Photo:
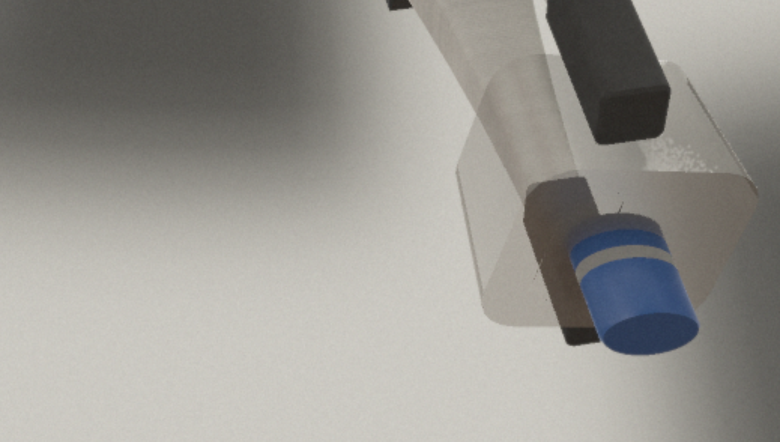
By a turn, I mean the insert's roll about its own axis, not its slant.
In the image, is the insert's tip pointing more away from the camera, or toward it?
Toward

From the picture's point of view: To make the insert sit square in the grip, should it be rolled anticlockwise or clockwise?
Anticlockwise

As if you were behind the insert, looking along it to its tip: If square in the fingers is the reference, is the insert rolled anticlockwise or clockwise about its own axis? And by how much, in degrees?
13° anticlockwise

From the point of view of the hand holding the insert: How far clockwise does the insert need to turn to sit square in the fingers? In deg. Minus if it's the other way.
13

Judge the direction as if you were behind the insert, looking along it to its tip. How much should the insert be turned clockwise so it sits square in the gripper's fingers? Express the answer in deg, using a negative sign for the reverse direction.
13
